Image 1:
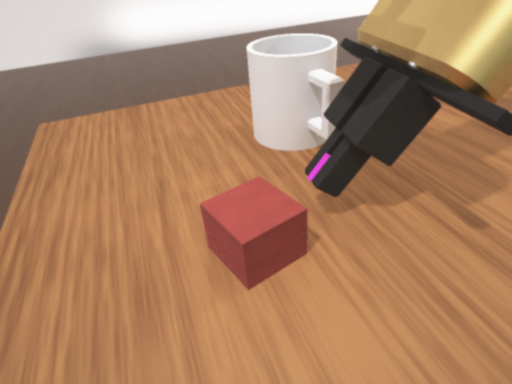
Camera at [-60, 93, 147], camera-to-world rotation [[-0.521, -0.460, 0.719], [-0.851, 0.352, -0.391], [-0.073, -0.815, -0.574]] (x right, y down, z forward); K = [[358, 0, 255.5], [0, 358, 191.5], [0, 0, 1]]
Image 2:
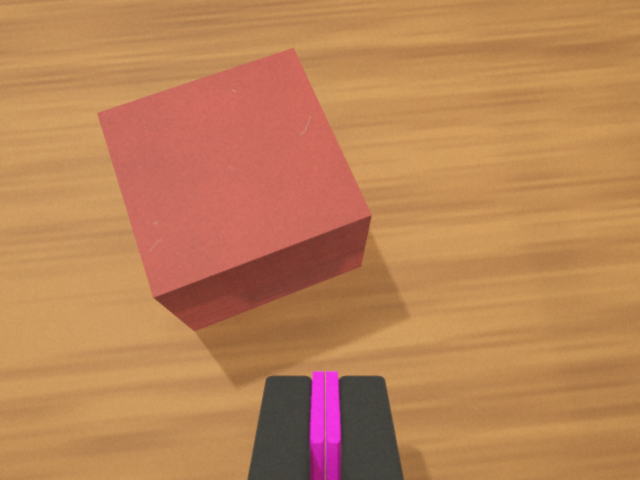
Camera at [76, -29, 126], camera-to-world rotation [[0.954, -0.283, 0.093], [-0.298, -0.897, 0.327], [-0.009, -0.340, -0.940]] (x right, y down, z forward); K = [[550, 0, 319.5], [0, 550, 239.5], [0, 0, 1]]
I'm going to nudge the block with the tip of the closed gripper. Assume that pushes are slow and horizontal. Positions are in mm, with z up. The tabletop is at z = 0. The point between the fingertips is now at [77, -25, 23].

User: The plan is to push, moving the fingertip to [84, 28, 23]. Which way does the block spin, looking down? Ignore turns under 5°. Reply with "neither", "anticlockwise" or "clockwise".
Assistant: anticlockwise

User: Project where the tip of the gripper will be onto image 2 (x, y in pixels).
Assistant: [278, 153]

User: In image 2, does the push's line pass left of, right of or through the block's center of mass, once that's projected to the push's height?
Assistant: Right of it

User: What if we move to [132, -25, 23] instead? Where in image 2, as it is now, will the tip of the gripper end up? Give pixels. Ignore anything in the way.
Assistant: [602, 323]
